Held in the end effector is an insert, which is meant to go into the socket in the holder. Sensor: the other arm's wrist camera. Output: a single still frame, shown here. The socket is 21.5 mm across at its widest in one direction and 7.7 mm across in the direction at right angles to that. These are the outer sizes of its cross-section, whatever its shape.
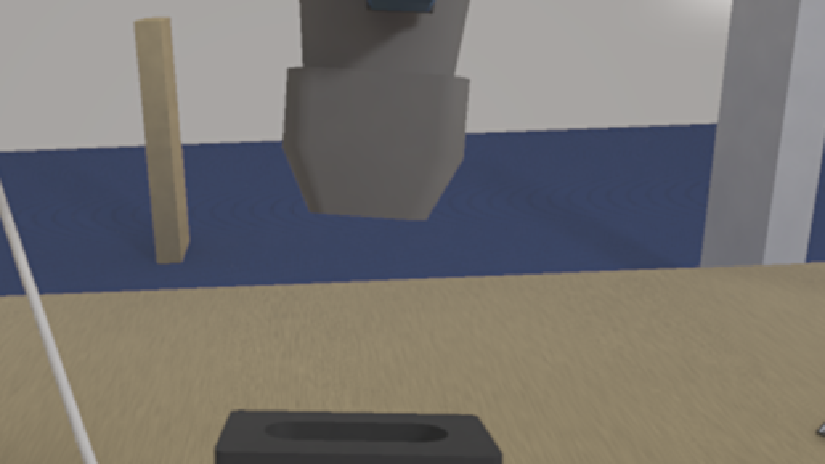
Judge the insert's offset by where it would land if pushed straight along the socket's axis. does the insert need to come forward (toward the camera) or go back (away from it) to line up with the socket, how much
forward, 2 mm
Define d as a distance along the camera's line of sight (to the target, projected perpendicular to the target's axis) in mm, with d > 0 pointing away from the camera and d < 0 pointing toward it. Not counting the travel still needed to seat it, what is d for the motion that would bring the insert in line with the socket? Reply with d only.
-2
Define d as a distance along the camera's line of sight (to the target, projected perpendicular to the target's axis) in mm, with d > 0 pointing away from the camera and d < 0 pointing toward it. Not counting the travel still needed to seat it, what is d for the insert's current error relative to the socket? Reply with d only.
2
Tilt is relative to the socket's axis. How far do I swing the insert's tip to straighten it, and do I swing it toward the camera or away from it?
1.6°, toward the camera
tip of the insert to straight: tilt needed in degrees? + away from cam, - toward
-1.6°
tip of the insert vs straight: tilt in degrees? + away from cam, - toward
+1.6°
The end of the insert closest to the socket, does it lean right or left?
It leans left.
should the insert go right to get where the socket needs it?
no
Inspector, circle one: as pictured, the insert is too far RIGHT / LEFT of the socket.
Right
